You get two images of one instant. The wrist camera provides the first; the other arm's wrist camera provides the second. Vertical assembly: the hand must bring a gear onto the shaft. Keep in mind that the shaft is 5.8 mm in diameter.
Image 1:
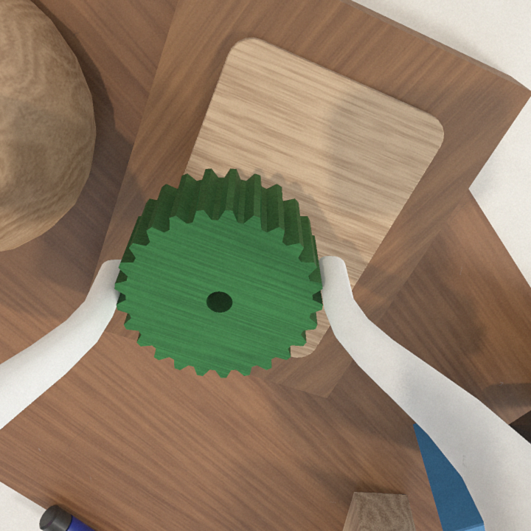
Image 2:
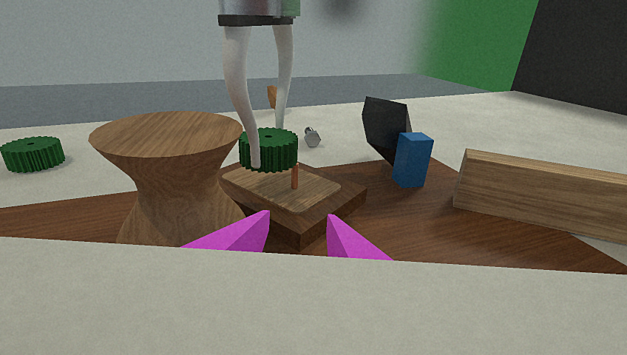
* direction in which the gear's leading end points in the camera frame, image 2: [-0.05, 0.89, 0.44]
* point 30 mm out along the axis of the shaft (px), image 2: (296, 128)
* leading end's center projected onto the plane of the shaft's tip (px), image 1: (224, 252)
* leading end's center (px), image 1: (224, 252)
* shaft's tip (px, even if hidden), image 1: (247, 316)
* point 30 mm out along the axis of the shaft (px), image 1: (244, 394)
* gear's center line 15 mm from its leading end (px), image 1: (221, 285)
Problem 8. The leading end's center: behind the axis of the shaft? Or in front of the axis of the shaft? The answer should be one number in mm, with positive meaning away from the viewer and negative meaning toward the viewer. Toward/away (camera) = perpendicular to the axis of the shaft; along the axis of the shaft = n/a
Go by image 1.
-20.9
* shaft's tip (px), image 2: (295, 162)
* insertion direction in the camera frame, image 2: [-0.05, 0.89, 0.44]
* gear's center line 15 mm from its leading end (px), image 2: (268, 144)
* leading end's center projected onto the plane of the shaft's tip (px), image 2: (268, 161)
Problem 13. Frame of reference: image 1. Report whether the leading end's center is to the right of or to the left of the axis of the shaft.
left
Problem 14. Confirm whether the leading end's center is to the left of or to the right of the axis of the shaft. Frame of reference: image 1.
left
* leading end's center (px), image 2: (268, 160)
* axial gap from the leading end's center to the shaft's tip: 0.4 mm
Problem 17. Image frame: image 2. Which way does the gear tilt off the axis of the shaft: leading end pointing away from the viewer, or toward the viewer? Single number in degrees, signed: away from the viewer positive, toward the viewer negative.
0
